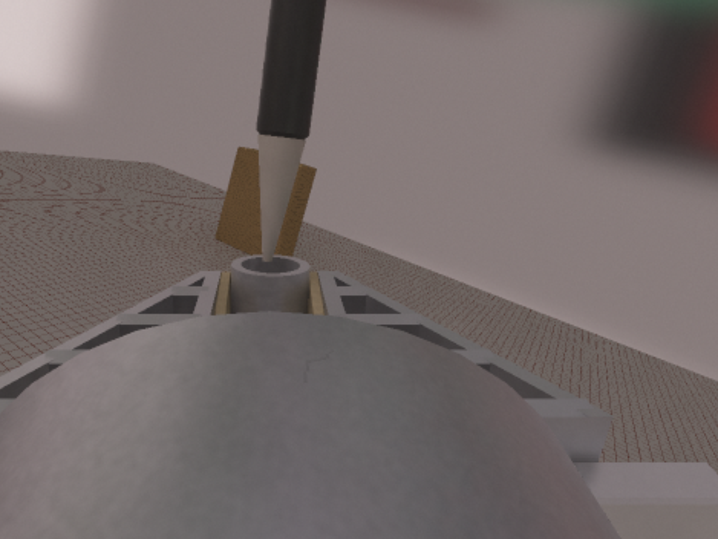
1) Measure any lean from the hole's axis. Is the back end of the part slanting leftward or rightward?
It slants rightward.
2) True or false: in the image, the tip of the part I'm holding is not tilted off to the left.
False
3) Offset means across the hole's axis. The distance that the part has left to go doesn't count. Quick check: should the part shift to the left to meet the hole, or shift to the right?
It should shift to the right.
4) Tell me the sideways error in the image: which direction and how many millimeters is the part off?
Left, 0.8 mm
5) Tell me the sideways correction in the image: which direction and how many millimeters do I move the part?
Right, 0.8 mm
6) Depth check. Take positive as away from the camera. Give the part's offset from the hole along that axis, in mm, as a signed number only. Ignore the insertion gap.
+2.1
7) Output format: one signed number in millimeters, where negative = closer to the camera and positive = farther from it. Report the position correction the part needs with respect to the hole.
-2.1
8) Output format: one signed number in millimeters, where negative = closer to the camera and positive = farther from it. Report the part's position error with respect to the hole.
2.1
